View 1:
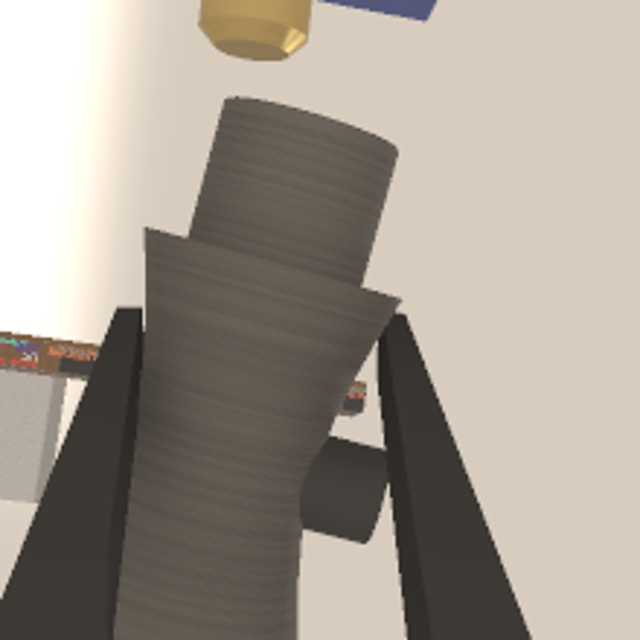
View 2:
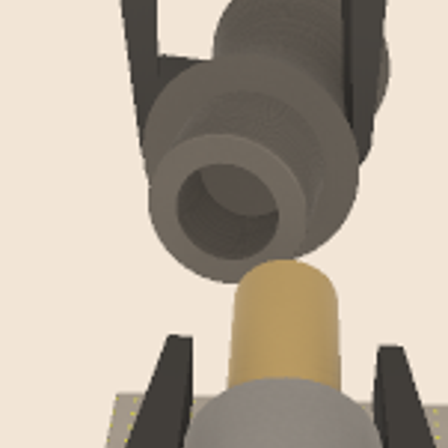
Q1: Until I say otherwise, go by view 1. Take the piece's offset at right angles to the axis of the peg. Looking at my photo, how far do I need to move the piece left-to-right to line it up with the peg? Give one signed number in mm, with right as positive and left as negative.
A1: -7.7 mm

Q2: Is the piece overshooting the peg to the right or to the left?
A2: right

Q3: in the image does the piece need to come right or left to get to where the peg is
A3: left

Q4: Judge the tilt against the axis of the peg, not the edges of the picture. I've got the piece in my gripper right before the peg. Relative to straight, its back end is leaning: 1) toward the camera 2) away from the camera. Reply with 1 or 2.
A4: 2

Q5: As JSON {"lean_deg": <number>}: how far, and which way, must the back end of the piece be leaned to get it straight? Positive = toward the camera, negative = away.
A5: {"lean_deg": 4.5}

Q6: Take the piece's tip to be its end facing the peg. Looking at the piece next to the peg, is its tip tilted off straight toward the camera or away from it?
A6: Its tip is tilted off toward the camera.

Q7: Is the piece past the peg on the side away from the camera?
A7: No

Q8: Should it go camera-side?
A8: No.

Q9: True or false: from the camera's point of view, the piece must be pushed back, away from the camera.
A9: True

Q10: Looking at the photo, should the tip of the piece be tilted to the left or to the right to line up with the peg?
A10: To the left.

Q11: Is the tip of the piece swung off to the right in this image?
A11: Yes.
